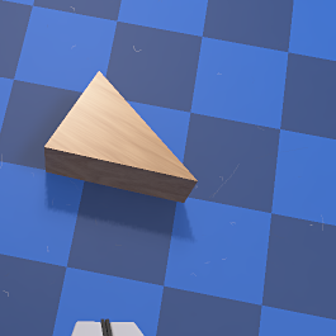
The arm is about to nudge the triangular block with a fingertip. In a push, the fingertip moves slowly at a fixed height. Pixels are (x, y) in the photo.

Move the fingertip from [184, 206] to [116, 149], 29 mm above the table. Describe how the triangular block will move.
It slides, and turns counterclockwise by about 15° (seen from above).
